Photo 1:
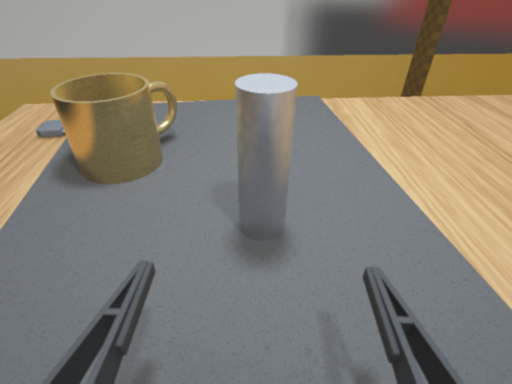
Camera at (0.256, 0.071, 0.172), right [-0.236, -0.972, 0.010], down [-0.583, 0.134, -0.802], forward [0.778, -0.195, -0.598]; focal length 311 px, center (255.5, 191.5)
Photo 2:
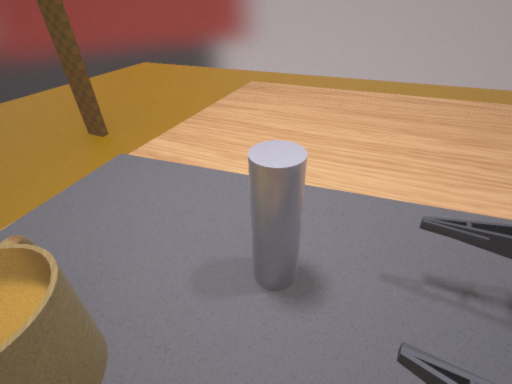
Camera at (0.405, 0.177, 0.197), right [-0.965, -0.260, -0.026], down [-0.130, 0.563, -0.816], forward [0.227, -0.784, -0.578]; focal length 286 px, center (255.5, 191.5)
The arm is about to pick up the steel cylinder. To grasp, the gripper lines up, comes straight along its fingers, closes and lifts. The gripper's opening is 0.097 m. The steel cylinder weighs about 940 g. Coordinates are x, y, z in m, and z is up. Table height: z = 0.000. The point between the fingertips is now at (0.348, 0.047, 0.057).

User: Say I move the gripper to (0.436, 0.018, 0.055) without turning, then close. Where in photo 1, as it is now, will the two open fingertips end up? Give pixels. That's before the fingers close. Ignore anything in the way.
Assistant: (198, 164) and (336, 167)

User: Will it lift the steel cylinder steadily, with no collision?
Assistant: Yes.

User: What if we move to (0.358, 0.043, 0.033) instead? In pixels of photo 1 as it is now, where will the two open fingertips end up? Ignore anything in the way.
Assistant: (170, 279) and (350, 284)

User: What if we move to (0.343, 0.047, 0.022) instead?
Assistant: (166, 317) and (354, 322)

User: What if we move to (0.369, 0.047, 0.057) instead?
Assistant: (155, 234) and (342, 239)

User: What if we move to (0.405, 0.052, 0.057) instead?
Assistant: (147, 195) and (307, 199)
